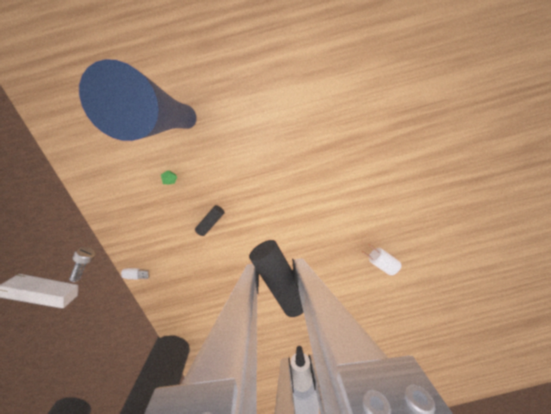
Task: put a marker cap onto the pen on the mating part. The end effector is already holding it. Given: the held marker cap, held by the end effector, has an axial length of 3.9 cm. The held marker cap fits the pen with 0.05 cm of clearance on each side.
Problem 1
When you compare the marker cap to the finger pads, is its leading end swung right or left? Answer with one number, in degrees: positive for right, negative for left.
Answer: 22
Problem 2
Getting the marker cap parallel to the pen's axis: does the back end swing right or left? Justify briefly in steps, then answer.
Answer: Leading end at (296, 305)
30 mm back along its center line: (271, 263)
If it were straight, that would be at (293, 257)
The difference has a component of 22.3 px left
At about 2.0 px/mm, that's 22.3 / 2.0 = 11.2 mm
Its back end leans asin(11.2 / 30) = 22° that way, so its leading end points right
=> right
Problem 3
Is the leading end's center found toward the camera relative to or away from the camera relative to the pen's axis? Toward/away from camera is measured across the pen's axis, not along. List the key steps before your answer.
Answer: Leading end at (296, 305), pen at (299, 348)
Gap along the axis ≈ 27.7 mm
Pushed straight on, it lands at (299, 342)
Its miss has a component of 6.3 px away from the camera
Scale that way ≈ 1.65 px/mm
Offset = 6.3 / 1.65 = 3.8 mm
=> away
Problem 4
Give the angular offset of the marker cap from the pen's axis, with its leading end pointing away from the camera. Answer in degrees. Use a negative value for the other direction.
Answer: 2
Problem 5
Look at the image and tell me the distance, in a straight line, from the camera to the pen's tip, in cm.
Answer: 14.4 cm
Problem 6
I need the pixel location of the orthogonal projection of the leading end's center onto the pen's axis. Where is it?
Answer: (296, 310)
